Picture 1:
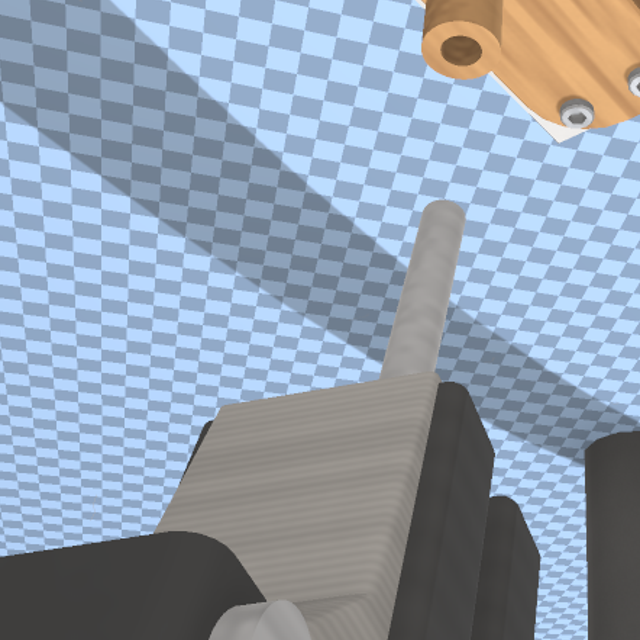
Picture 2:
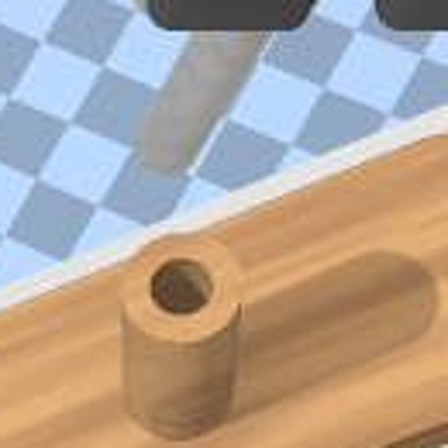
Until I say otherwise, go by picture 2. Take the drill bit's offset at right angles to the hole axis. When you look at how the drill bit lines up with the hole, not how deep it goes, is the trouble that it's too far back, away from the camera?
Yes
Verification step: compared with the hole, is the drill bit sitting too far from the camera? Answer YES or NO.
YES
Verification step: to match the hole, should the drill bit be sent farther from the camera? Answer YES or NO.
NO
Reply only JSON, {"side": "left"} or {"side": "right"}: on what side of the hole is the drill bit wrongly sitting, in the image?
{"side": "left"}
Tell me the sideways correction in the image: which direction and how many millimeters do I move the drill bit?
Right, 1.2 mm
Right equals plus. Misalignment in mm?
-1.2 mm
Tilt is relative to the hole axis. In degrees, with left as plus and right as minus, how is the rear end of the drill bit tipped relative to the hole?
-14°
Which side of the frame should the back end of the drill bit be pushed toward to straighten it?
Left
